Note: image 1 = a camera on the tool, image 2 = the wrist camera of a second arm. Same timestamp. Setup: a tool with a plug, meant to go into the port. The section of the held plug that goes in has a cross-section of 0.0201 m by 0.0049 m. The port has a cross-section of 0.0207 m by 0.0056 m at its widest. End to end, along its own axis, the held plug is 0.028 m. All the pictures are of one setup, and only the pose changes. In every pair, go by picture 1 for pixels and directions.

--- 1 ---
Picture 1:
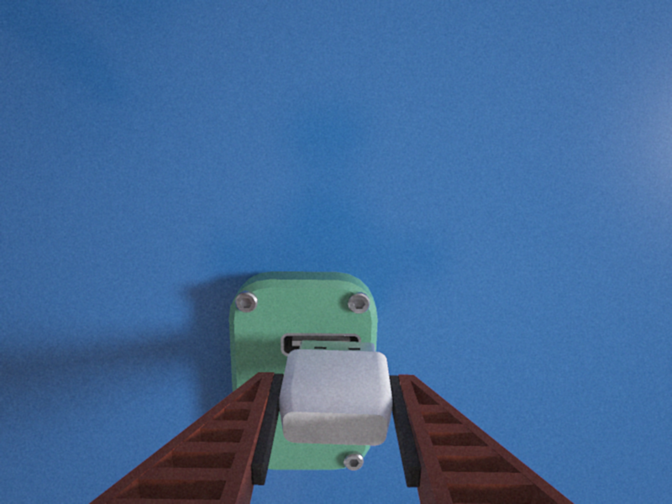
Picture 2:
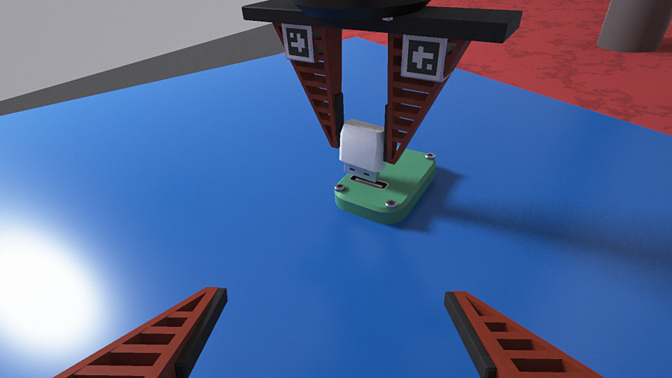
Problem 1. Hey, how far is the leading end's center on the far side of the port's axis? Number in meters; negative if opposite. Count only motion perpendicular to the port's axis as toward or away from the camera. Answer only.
0.000
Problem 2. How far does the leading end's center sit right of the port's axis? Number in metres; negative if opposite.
0.004
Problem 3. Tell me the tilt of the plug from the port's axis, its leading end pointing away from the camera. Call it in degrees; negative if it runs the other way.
-8

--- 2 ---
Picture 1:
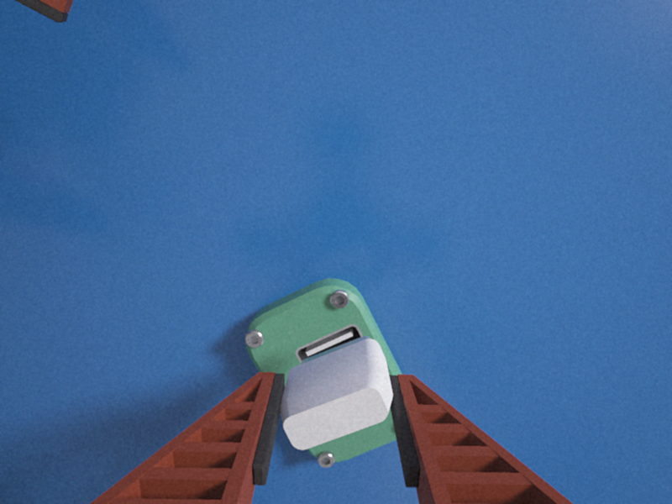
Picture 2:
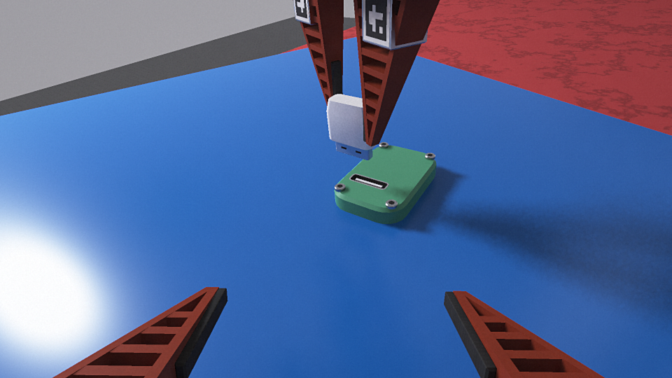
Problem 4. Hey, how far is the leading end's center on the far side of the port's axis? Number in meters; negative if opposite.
-0.007
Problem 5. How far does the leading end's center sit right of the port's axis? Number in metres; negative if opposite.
0.002
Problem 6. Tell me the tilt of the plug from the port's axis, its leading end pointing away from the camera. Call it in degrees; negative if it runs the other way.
1

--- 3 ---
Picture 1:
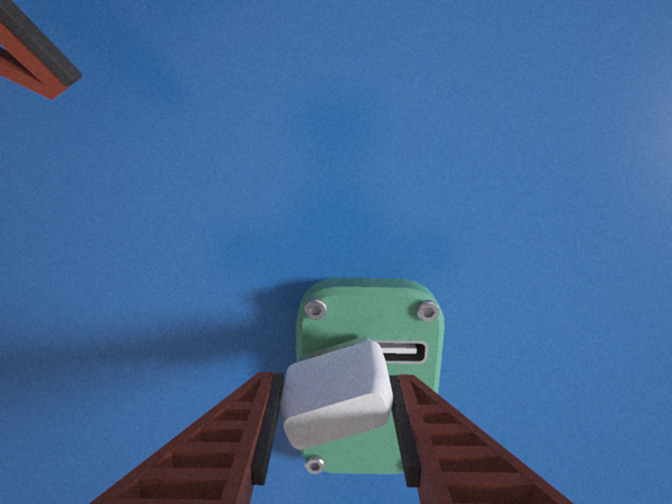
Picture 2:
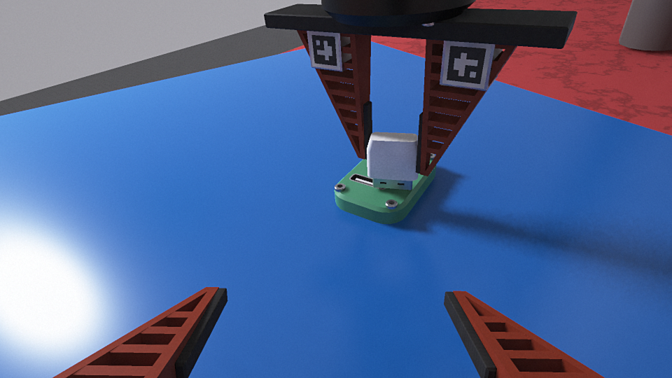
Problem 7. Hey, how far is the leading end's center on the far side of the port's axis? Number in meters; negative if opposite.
-0.002
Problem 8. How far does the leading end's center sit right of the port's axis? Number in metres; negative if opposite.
-0.014
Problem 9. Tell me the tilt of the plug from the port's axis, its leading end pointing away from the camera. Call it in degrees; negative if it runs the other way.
0

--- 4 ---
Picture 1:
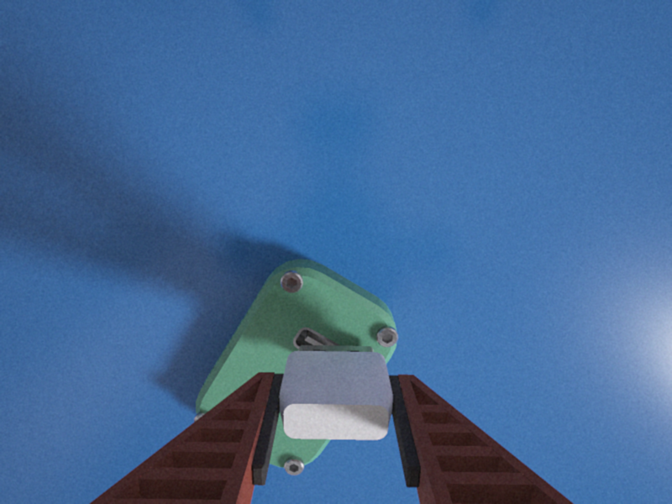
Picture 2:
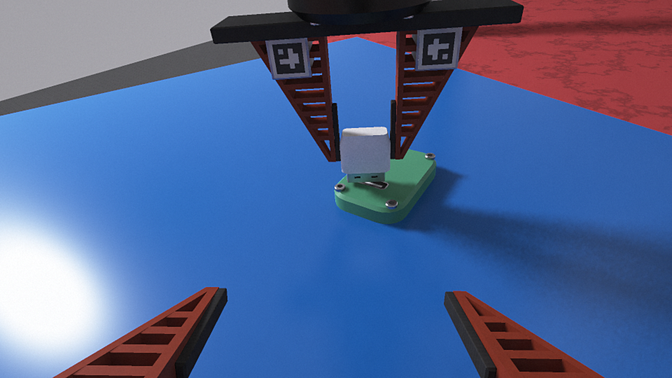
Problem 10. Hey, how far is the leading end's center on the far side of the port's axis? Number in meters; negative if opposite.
-0.001
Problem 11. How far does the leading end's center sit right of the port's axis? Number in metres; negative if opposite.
0.001
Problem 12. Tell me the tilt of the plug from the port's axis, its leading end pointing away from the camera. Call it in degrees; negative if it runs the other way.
0
